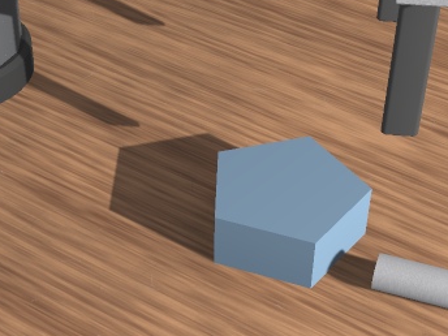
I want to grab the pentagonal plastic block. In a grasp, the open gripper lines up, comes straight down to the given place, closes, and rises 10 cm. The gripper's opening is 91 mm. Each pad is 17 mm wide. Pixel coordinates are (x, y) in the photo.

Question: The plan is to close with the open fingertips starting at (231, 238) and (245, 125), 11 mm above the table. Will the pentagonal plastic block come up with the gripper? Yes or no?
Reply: No
